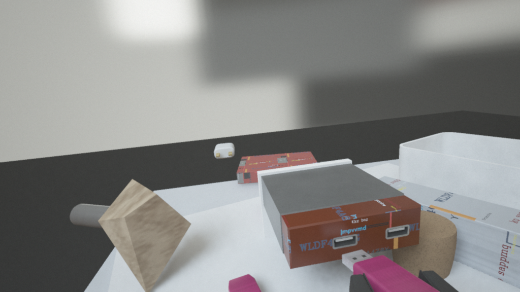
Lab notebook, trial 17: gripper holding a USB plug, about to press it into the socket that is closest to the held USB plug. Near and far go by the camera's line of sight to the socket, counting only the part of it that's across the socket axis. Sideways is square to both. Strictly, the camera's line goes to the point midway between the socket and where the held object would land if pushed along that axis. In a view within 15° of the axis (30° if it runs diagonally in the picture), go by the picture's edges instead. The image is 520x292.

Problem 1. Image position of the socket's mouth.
(345, 241)
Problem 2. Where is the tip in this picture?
(352, 255)
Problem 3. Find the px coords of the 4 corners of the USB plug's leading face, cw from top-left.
(341, 254), (361, 249), (362, 257), (342, 262)
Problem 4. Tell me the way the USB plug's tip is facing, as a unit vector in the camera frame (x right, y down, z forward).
[-0.30, -0.09, 0.95]
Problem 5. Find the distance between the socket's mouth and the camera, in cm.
15.5 cm
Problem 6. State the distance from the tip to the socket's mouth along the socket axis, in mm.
7.9
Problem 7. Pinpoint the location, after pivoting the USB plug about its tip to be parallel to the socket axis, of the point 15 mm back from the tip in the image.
(368, 276)
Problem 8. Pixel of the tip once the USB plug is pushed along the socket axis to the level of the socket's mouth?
(344, 246)
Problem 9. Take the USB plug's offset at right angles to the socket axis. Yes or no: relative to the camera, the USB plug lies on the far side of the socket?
Yes
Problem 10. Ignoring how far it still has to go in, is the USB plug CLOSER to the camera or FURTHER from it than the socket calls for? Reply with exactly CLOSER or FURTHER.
FURTHER
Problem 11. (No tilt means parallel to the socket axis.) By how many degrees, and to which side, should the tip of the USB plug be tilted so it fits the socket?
11° to the right
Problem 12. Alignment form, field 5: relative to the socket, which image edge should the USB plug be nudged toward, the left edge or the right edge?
Right edge
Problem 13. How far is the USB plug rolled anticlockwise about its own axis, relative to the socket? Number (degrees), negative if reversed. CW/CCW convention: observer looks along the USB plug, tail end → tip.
-3
